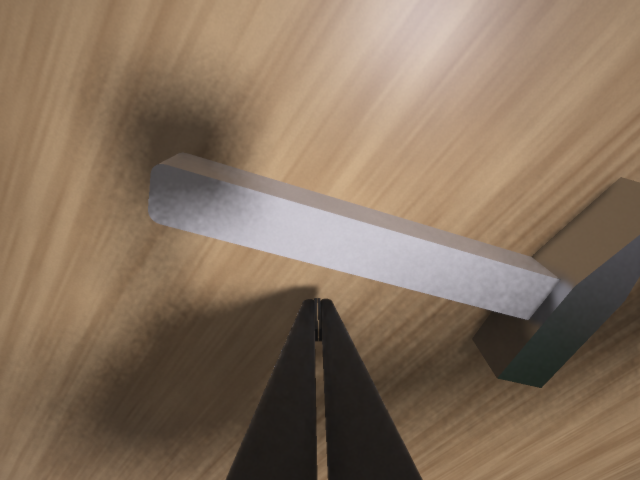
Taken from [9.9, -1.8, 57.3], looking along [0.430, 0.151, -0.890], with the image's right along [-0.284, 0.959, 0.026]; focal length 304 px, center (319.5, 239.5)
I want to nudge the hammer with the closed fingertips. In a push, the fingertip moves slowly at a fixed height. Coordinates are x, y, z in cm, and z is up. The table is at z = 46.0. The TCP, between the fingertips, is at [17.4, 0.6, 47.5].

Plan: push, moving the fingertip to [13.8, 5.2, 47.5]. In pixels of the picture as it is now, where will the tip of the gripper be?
[460, 255]

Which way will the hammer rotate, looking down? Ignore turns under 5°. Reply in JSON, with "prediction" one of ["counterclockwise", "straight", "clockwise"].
{"prediction": "clockwise"}
